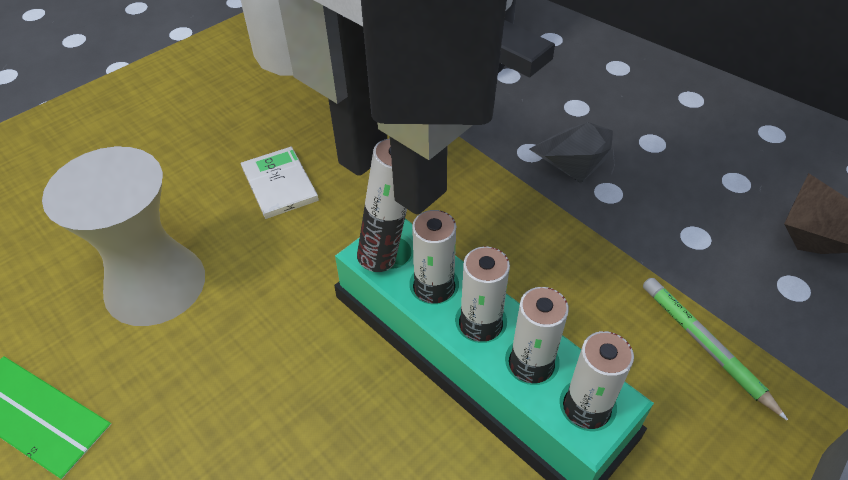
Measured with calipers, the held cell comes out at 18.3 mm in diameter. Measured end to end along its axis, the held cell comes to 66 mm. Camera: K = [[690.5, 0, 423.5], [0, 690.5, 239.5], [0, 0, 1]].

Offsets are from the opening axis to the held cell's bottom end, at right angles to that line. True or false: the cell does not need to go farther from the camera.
False

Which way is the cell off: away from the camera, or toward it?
toward

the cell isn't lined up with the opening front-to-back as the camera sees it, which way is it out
forward, toward the camera

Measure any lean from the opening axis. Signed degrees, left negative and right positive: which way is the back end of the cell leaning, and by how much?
+11°

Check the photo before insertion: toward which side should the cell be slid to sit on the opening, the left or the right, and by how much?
The right, 7.2 mm
